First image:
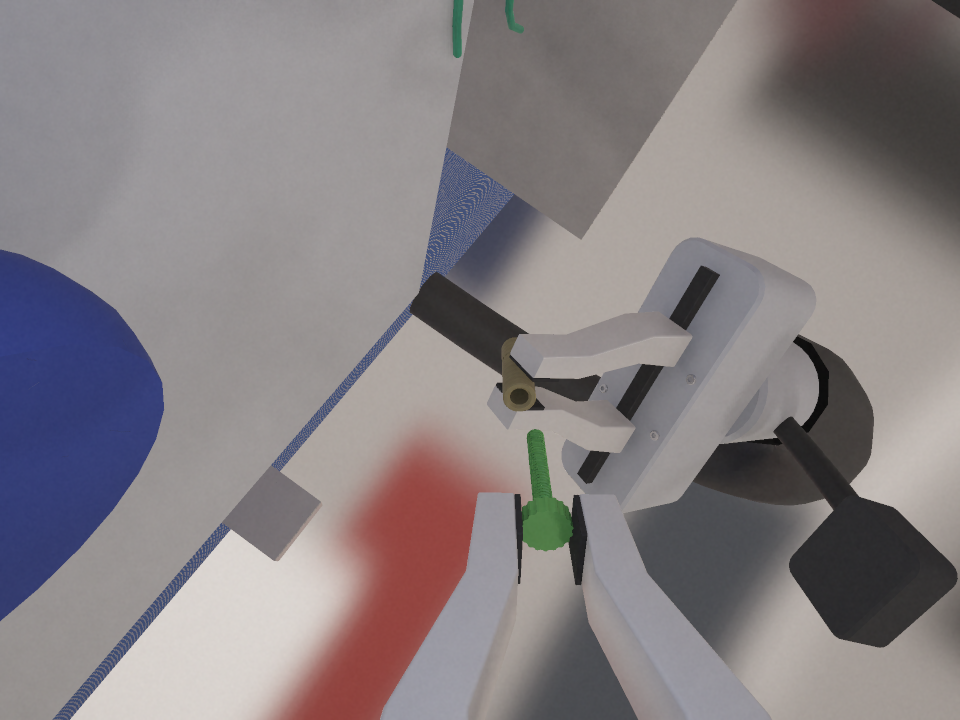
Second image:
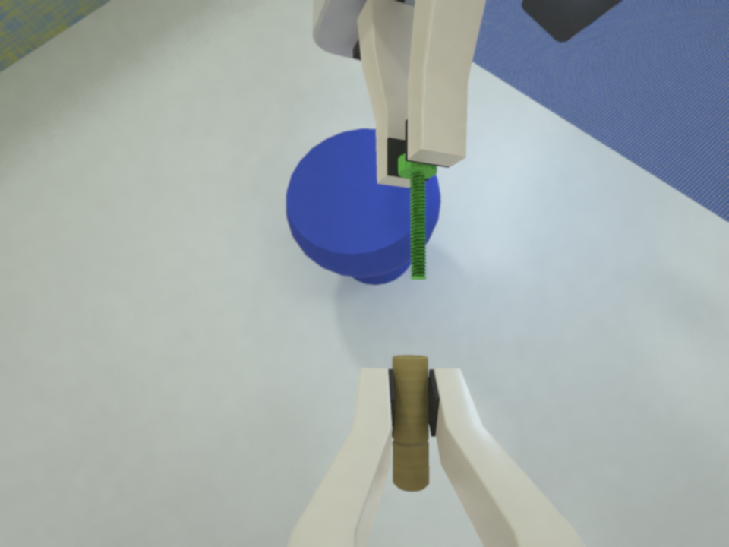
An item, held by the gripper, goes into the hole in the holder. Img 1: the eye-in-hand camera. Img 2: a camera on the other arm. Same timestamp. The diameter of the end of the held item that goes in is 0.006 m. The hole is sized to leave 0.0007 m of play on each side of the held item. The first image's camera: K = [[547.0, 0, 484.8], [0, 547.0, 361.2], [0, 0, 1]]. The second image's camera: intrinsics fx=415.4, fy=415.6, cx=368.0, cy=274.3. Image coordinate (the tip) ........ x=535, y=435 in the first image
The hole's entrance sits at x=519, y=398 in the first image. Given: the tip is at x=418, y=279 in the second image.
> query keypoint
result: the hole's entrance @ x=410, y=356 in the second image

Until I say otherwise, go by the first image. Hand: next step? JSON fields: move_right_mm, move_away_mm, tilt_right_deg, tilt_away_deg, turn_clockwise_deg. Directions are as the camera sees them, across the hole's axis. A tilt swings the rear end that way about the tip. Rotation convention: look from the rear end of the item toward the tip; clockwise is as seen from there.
{"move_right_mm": -4.3, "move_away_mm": 0.9, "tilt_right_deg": 0, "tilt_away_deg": 0, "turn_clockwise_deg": 0}
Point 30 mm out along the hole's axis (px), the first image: x=523, y=442
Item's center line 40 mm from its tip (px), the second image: x=417, y=172
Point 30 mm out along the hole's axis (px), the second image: x=409, y=274
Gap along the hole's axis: 27.9 mm
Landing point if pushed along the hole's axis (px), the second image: x=419, y=357
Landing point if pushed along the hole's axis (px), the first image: x=530, y=394
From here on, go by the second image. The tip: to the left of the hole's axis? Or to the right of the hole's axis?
Right
